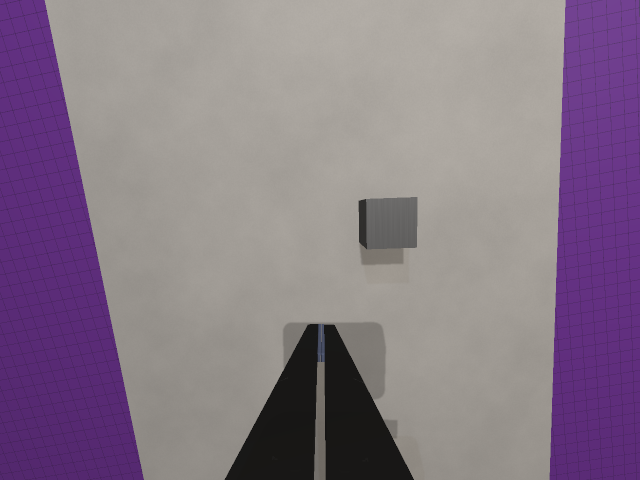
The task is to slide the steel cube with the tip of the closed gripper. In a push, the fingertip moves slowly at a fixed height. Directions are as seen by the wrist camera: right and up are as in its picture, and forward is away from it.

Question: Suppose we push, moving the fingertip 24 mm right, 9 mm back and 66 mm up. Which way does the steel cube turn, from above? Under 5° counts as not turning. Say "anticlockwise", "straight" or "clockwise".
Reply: clockwise

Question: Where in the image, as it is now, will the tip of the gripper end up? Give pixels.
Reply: (362, 215)

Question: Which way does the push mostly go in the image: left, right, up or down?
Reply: up

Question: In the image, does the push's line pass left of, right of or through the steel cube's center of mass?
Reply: Left of it

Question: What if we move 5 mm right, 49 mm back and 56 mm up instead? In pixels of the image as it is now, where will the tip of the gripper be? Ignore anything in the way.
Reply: (333, 231)
